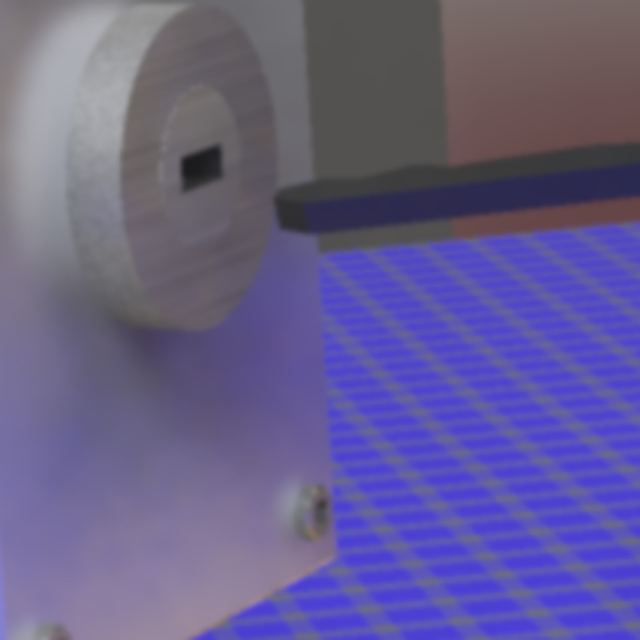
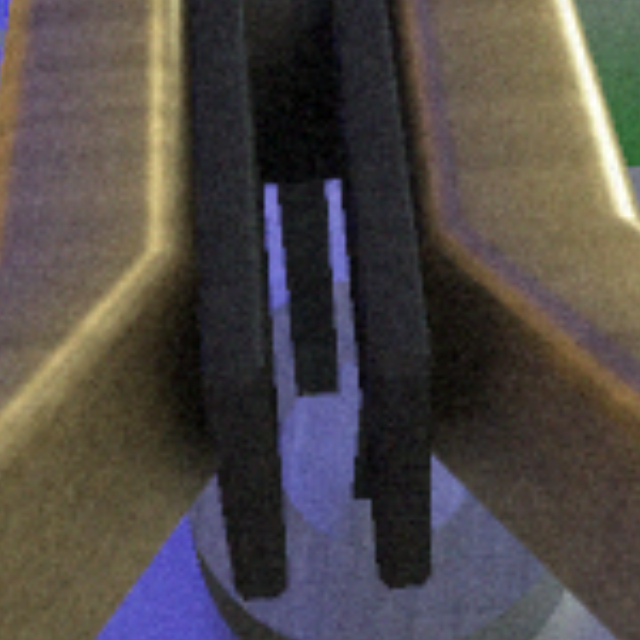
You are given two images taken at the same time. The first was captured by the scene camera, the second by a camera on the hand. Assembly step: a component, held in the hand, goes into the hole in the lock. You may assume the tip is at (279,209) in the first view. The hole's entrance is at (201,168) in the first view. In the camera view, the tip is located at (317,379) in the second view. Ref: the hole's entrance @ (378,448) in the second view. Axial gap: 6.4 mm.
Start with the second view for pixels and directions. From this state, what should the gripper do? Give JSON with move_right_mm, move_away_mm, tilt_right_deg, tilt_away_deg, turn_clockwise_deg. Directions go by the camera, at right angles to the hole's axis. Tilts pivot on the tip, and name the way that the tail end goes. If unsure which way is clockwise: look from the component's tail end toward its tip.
{"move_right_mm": 2.9, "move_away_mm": -0.8, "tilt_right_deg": -3, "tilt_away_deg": 11, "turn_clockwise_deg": 10}
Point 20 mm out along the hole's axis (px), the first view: (445,171)
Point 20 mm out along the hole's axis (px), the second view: (339,225)
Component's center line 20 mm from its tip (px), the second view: (303,201)
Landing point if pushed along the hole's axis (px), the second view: (329,446)
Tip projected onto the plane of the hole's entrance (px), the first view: (204,207)
